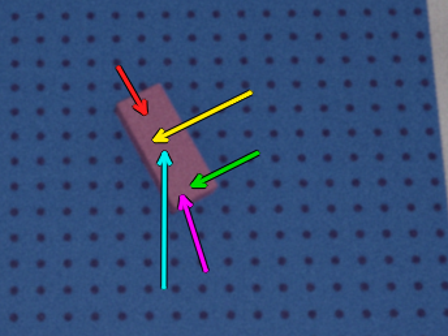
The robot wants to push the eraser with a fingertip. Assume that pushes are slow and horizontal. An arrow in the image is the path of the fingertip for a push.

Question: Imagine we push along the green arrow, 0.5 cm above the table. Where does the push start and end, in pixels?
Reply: From (257, 152) to (193, 185)

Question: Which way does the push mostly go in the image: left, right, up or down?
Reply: left

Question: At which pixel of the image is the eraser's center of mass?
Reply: (165, 148)

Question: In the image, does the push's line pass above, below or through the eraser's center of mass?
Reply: Below it

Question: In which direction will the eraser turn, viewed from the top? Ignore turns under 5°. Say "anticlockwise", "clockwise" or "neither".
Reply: clockwise
